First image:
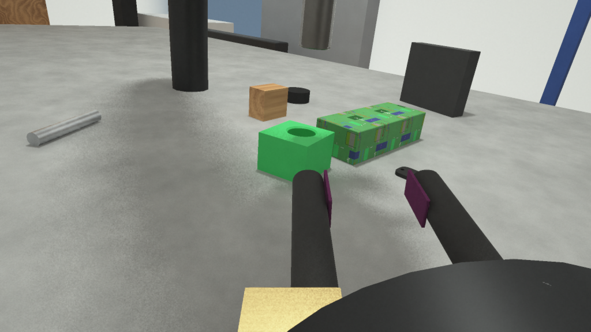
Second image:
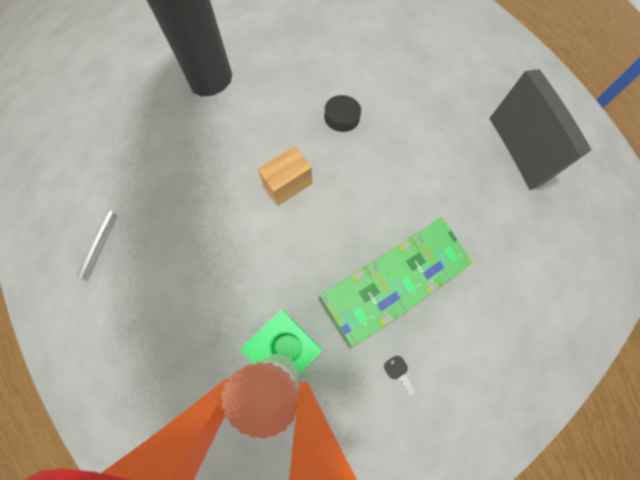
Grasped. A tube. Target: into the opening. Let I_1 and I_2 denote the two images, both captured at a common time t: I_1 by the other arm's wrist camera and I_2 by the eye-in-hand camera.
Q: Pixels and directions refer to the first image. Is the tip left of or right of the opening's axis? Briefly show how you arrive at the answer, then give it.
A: Tip at (314, 47), opening at (301, 131)
Gap along the axis ≈ 73.8 mm
Pushed straight in, it lands at (305, 135)
Its miss has a component of 4.4 px right
Scale that way ≈ 1.12 px/mm
Offset = 4.4 / 1.12 = 3.9 mm
So: right
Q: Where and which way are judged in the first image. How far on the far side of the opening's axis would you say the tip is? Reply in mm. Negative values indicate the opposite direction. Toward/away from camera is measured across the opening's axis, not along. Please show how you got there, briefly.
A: Tip at (314, 47), opening at (301, 131)
Gap along the axis ≈ 73.8 mm
Pushed straight in, it lands at (305, 135)
Its miss has a component of 3.7 px toward the camera
Scale that way ≈ 0.37 px/mm
Offset = 3.7 / 0.37 = 10.0 mm
So: -10.0
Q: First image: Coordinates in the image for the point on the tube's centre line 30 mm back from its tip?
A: (318, 6)
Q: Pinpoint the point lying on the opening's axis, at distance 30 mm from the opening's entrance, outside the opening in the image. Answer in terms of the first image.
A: (304, 98)
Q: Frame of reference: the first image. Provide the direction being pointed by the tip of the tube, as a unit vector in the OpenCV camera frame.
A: [-0.09, 0.90, 0.43]
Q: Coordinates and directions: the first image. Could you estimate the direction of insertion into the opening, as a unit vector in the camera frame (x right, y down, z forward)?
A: [-0.08, 0.91, 0.41]
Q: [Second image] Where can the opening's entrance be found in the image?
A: (285, 348)
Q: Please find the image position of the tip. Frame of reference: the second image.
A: (277, 373)
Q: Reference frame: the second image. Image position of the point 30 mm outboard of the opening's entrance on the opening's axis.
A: (282, 351)
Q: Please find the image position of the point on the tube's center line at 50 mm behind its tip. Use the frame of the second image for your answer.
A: (266, 390)
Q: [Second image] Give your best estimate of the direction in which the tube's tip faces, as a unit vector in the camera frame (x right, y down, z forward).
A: [0.00, 0.22, 0.98]
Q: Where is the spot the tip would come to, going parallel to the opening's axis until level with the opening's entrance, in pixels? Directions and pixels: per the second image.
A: (286, 360)
